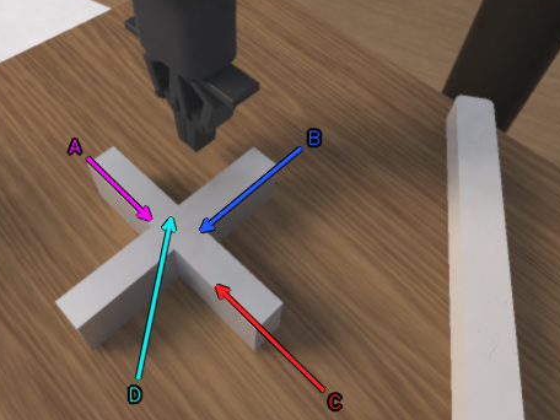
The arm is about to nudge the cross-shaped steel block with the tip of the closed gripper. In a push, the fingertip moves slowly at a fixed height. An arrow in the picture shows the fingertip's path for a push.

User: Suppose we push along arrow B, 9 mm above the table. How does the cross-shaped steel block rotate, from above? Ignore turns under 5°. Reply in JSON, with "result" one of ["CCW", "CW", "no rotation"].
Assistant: {"result": "no rotation"}
